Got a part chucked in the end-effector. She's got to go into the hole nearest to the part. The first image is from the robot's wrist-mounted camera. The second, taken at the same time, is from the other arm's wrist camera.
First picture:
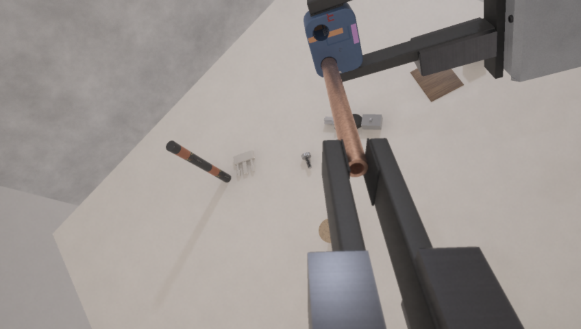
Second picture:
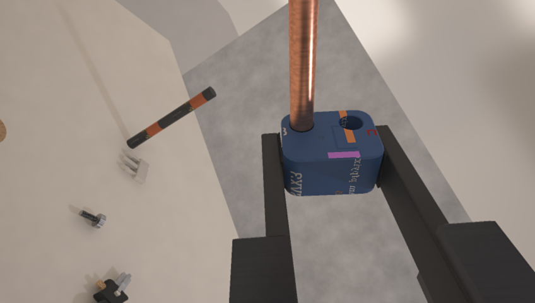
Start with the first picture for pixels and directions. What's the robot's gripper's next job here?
It's lined up and straight, so guide it straight in.
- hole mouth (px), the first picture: (328, 64)
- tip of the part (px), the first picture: (328, 64)
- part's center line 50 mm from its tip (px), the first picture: (337, 95)
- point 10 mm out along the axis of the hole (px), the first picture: (330, 69)
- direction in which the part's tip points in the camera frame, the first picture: [-0.02, -0.62, 0.78]
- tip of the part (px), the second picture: (301, 124)
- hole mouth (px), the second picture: (301, 124)
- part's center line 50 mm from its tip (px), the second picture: (303, 22)
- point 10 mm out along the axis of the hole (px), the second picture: (301, 107)
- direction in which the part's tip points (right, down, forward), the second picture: [0.06, 0.74, 0.67]
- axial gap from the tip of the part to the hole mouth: 0.2 mm
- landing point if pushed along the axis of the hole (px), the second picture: (301, 124)
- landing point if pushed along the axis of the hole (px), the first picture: (328, 64)

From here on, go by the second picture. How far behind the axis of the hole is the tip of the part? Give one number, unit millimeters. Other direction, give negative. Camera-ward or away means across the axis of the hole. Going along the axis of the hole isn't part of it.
0.0
